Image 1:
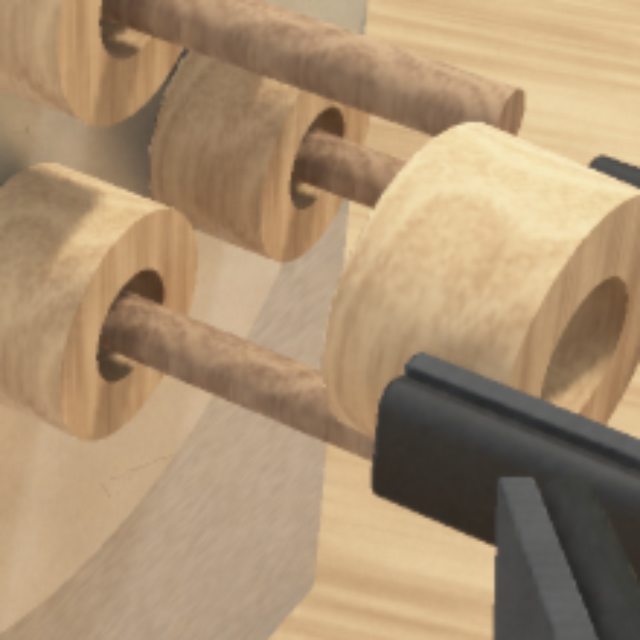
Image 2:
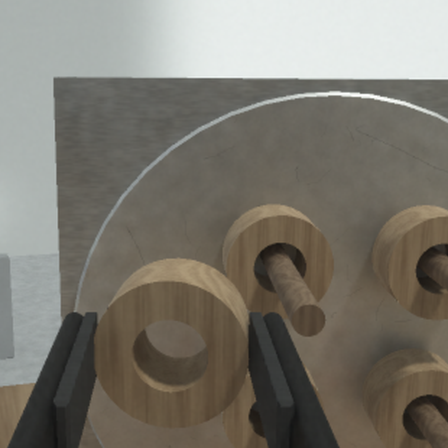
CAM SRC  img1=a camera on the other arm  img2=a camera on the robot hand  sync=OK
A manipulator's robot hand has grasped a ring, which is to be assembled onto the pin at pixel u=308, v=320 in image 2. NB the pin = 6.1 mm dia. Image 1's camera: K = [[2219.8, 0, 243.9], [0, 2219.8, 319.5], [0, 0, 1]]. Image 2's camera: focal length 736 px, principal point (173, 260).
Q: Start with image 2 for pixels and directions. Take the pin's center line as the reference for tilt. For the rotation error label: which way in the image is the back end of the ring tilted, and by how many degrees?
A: Left, 5.7°
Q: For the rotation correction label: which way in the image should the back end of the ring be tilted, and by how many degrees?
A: Right, 5.7°
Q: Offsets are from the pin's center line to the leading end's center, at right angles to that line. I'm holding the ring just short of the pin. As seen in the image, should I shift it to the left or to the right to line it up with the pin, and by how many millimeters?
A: To the right, 22.4 mm
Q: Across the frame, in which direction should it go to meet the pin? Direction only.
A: right
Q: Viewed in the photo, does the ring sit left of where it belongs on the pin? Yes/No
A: Yes
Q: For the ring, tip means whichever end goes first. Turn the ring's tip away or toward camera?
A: toward
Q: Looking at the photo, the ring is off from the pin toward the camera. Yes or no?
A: Yes
